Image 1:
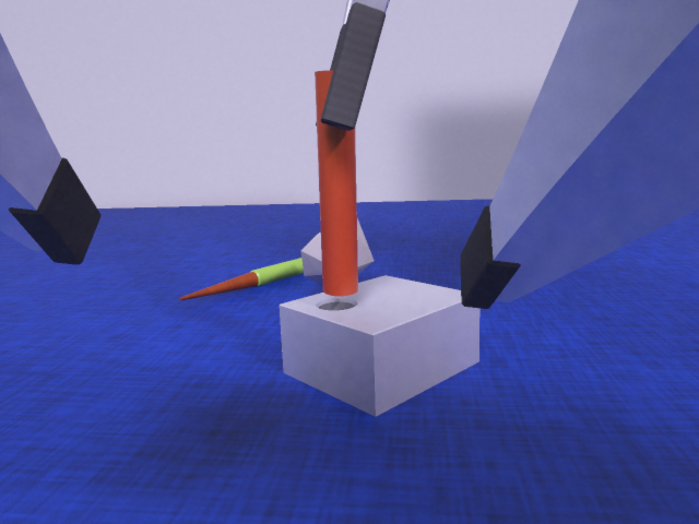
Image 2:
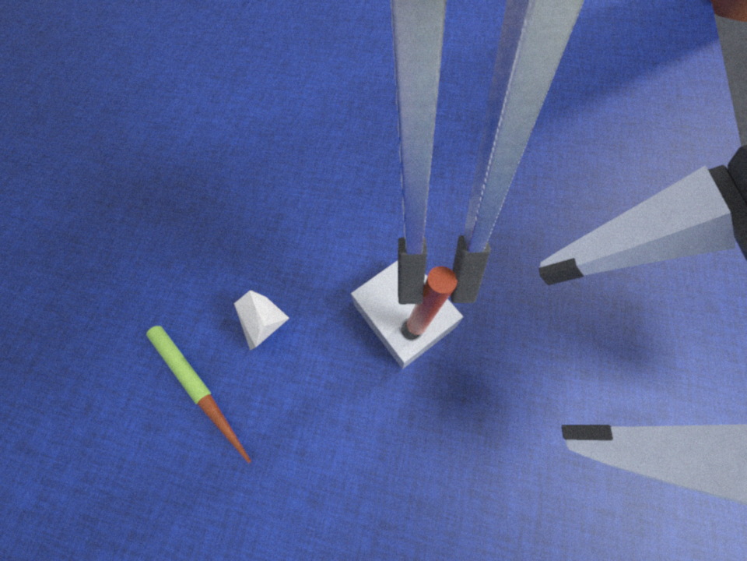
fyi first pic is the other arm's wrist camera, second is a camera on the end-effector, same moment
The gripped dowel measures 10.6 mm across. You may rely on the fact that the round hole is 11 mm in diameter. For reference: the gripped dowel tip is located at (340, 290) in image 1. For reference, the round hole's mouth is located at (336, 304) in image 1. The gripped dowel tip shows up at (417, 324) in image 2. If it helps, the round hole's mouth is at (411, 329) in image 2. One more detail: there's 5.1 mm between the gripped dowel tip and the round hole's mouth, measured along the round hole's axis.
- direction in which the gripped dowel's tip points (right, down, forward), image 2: [-0.02, 0.39, 0.92]
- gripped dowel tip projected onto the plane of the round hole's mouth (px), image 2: (416, 327)
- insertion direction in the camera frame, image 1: [0.04, 0.98, 0.19]
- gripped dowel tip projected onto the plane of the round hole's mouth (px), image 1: (341, 306)

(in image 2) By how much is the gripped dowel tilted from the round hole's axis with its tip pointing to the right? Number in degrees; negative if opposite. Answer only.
-4
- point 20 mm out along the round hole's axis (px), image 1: (333, 239)

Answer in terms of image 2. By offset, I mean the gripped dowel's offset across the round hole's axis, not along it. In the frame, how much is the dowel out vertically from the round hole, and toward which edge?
1.1 mm, toward the top edge

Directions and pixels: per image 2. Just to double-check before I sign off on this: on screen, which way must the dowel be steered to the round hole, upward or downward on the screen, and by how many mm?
Downward, 1.1 mm
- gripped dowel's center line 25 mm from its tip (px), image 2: (425, 310)

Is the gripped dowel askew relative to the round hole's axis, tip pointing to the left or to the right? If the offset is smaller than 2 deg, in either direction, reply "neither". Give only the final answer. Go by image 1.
neither
